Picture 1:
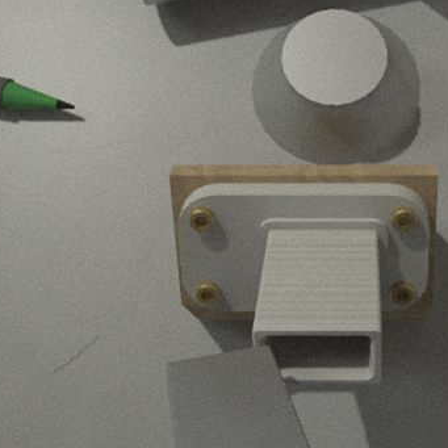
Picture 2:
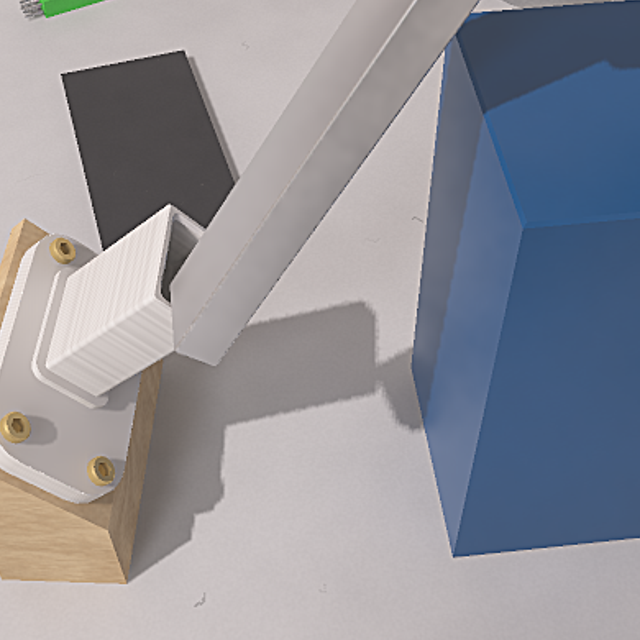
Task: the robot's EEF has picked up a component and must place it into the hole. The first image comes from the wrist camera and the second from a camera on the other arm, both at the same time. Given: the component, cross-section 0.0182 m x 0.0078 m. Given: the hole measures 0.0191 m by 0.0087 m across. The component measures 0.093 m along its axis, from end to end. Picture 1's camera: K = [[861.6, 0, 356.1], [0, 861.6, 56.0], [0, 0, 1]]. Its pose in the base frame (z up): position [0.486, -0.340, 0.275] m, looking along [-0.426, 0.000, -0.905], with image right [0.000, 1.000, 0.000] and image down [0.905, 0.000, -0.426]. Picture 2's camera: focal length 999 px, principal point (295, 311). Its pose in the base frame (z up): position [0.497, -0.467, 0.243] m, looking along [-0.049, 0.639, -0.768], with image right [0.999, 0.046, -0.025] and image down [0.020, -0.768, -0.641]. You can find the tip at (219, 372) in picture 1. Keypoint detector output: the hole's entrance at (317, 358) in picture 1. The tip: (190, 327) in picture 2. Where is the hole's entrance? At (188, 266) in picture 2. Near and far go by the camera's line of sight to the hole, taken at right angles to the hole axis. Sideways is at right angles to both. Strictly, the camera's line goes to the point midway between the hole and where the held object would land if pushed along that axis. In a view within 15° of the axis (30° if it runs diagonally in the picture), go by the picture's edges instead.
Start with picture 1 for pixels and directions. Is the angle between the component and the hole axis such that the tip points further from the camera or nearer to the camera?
further
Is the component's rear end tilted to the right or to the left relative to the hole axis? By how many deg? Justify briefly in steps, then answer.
Tip at (219, 372)
10 mm back along its center line: (227, 402)
If it were straight, that would be at (210, 415)
The difference has a component of 15.0 px to the right
At about 6.1 px/mm, that's 15.0 / 6.1 = 2.5 mm
Its rear end leans asin(2.5 / 10) = 14° that way, so its tip points to the left
Final answer: 14 deg right
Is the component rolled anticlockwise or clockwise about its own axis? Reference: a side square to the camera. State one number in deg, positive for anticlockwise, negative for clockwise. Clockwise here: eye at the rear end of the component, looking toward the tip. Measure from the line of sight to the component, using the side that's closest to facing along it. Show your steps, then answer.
Across its tip, its midline runs from (170, 380) to (267, 363)
Square to the camera, that would run from (172, 388) to (266, 356)
So it's rolled about 10° clockwise
Final answer: -10
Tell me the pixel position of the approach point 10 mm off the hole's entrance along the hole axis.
(315, 399)
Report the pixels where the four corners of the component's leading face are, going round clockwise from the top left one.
(169, 363), (266, 346), (268, 380), (172, 397)
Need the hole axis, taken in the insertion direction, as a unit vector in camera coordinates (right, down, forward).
[0.00, -0.39, 0.92]
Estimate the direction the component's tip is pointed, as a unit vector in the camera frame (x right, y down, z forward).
[-0.28, -0.15, 0.95]
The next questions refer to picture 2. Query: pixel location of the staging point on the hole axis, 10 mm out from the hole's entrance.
(226, 240)
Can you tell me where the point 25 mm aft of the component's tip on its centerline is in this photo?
(268, 212)
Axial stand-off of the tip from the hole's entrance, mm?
4.4 mm
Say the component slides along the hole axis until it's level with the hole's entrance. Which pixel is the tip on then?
(173, 337)
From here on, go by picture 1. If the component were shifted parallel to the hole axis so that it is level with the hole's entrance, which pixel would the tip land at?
(223, 354)
